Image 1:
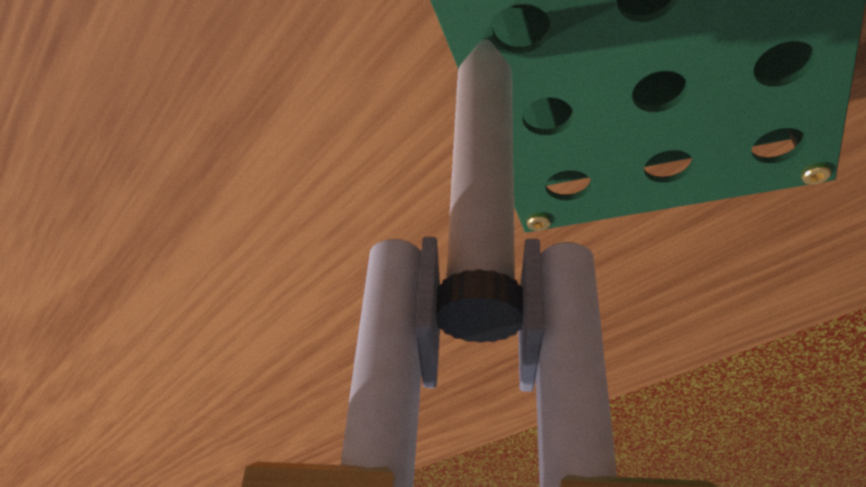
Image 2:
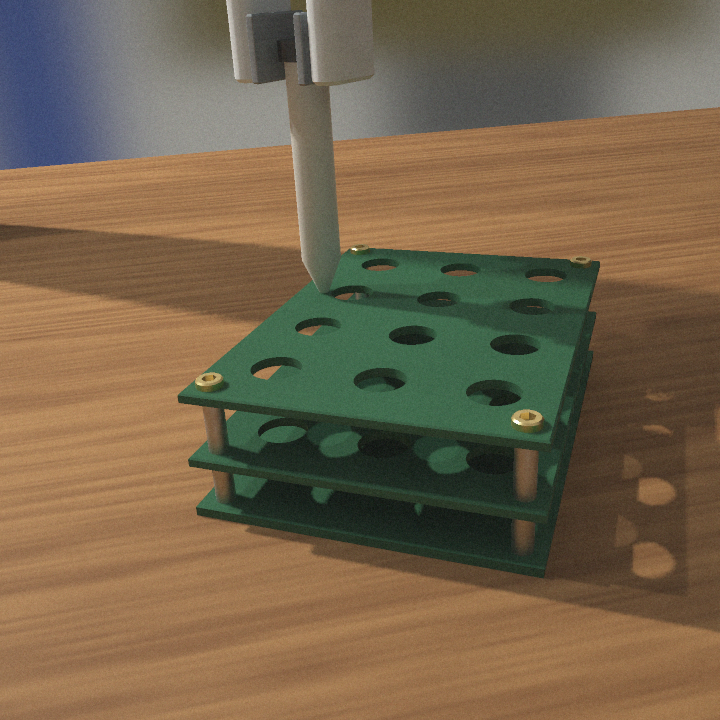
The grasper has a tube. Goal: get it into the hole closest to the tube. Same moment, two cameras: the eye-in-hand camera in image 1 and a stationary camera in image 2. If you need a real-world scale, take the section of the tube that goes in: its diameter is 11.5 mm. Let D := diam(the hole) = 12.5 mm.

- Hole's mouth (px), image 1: (521, 29)
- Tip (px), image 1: (485, 44)
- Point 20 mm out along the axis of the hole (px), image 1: (523, 90)
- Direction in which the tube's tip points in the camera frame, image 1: [0.06, -0.80, 0.59]
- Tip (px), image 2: (324, 291)
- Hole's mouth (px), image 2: (352, 292)
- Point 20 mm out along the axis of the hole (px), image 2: (348, 227)
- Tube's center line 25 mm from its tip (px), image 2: (317, 209)
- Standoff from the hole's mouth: 0.2 mm
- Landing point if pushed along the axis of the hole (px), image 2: (324, 292)
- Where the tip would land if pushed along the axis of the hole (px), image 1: (485, 44)
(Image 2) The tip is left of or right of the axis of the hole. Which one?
Left
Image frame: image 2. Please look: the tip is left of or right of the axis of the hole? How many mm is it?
Left, 8.4 mm
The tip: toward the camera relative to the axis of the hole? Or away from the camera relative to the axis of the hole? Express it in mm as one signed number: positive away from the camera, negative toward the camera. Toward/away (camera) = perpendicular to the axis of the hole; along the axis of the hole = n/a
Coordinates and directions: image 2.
2.0
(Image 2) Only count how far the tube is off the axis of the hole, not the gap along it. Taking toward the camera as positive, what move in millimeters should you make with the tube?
2.0 mm
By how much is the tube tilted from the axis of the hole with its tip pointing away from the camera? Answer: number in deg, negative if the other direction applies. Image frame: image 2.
0.0
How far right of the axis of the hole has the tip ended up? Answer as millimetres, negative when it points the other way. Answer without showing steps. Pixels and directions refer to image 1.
-7.9
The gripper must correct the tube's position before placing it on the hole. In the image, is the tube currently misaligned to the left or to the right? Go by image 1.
To the left
